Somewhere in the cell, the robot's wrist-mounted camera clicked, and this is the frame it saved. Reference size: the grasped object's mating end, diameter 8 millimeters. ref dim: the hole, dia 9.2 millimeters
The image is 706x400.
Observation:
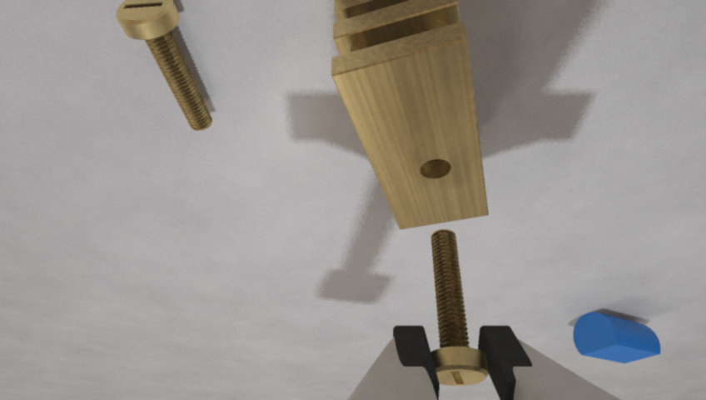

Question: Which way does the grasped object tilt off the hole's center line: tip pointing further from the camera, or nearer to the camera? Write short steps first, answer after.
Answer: If it were straight, the grasped object would be seen about 60° from end-on
It's seen about 56° from end-on
Its back end leans 60 - 56 = 4° nearer to the camera, so its tip points further from the camera
=> further
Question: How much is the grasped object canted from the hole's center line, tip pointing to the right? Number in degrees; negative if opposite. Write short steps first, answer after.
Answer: Tip at (443, 235)
30 mm back along its center line: (452, 327)
If it were straight, that would be at (456, 330)
The difference has a component of 3.4 px to the left
At about 3.75 px/mm, that's 3.4 / 3.75 = 0.9 mm
Its back end leans asin(0.9 / 30) = 2° that way, so its tip points to the right
=> 2
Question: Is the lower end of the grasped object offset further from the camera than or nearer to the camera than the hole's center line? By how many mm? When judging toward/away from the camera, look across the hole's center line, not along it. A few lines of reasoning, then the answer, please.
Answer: Tip at (443, 235), hole at (435, 169)
Gap along the axis ≈ 12.7 mm
Pushed straight in, it lands at (438, 202)
Its miss has a component of 33.4 px further from the camera
Scale that way ≈ 1.89 px/mm
Offset = 33.4 / 1.89 = 17.7 mm
=> further, 17.7 mm
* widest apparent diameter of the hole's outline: 31 px
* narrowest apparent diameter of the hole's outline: 19 px
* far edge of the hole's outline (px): (436, 178)
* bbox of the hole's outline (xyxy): [420, 159, 451, 178]
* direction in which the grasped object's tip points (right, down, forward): [0.05, -0.78, 0.63]
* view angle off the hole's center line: 51°
